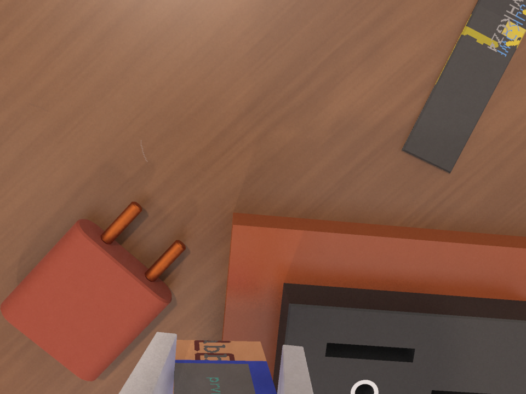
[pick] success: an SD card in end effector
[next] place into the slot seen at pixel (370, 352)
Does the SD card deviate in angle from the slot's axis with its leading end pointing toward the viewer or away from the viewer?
toward

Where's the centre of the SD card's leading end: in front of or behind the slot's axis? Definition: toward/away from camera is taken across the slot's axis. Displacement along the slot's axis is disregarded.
in front

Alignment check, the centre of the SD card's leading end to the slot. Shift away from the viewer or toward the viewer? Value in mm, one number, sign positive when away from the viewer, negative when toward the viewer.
15.6

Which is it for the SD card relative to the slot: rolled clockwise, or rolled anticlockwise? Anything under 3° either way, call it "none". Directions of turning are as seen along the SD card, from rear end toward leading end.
none

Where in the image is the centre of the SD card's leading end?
(218, 343)

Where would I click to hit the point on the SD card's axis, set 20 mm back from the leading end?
(223, 382)

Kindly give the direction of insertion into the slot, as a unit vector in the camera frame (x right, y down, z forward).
[-0.05, -0.19, 0.98]

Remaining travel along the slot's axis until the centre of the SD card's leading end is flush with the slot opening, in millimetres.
3.3 mm

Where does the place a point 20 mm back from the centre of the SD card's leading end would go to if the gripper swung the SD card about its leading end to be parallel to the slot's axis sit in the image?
(215, 381)
